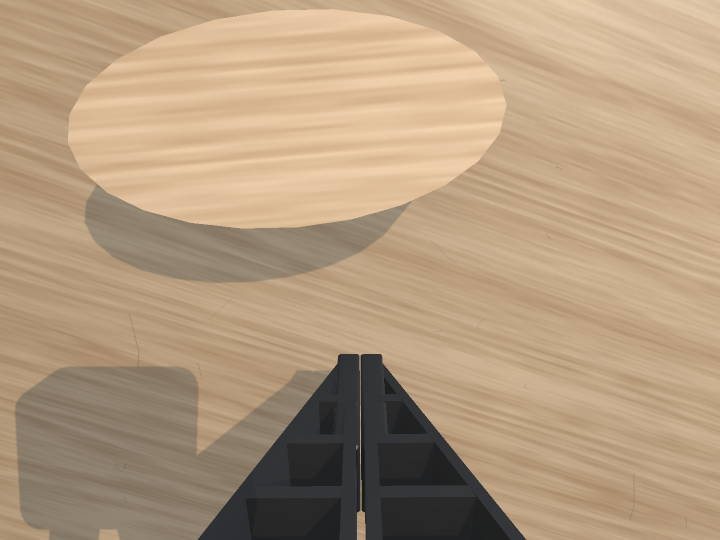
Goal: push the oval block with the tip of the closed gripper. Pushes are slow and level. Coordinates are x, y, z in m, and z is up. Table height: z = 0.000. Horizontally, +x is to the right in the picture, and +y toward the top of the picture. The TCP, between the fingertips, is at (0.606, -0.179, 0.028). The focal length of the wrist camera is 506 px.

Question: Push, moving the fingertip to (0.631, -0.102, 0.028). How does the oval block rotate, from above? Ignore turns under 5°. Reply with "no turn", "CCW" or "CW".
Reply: CCW

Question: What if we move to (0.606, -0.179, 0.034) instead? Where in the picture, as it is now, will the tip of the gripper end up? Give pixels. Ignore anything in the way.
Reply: (359, 394)
